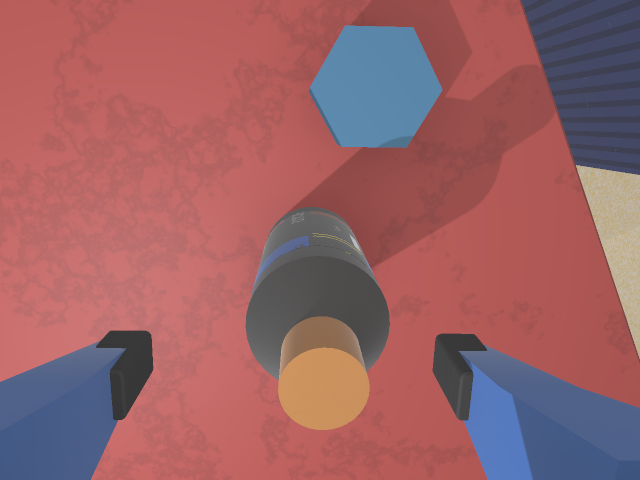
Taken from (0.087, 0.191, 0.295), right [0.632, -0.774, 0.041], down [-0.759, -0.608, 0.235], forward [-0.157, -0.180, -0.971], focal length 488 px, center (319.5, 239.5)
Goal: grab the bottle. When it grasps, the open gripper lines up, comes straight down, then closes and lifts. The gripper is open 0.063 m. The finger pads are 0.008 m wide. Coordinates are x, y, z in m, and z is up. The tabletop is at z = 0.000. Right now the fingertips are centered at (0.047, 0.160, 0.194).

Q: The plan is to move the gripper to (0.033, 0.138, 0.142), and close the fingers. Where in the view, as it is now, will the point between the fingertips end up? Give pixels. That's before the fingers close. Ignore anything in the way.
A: (321, 348)

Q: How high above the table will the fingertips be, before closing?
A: 0.142 m

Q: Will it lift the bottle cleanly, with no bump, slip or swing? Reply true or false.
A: true
